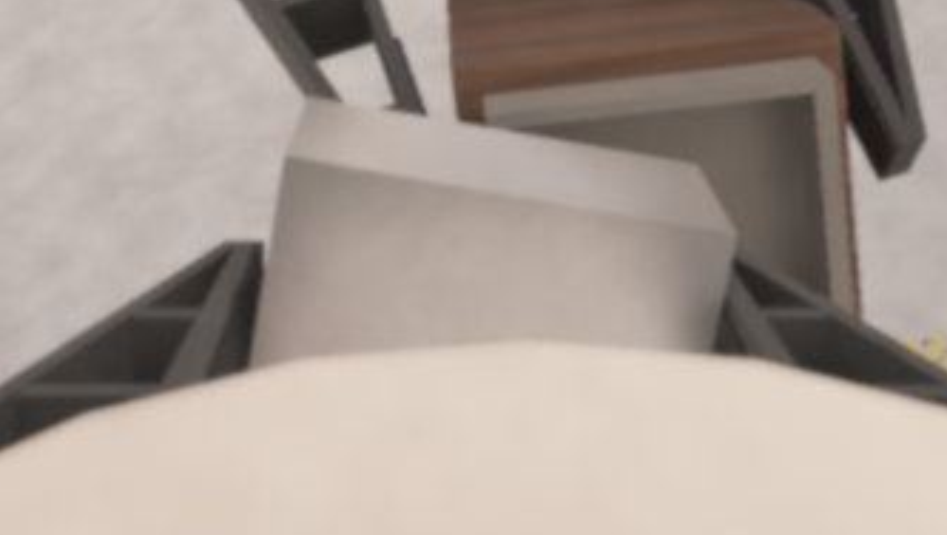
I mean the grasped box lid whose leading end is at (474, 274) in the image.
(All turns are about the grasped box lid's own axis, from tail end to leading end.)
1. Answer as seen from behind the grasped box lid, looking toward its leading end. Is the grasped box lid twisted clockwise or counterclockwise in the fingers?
clockwise
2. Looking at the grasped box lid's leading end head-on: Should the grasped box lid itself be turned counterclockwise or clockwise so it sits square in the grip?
clockwise
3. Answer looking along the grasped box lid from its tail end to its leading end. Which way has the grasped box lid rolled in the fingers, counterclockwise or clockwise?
clockwise
